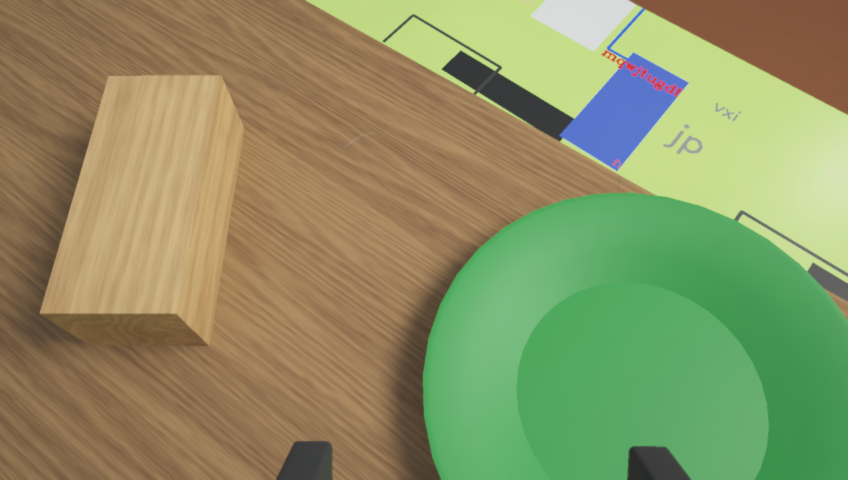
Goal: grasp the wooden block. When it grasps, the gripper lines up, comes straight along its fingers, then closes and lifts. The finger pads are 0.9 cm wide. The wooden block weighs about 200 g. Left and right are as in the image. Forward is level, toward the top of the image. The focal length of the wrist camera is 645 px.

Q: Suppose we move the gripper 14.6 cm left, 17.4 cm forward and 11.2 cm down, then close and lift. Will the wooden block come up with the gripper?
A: Yes

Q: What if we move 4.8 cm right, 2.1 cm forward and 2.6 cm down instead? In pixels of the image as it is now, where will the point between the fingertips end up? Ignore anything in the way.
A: [640, 401]

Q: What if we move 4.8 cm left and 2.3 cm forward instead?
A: [281, 369]
